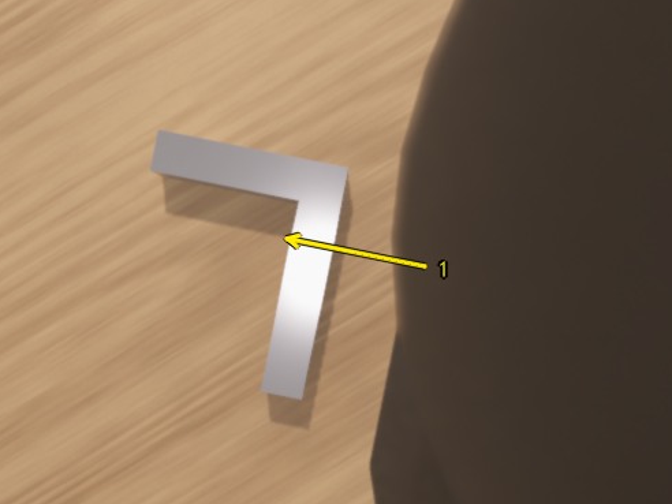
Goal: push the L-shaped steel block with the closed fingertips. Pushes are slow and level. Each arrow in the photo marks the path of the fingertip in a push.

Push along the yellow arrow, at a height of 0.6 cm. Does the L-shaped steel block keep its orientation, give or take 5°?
Yes.
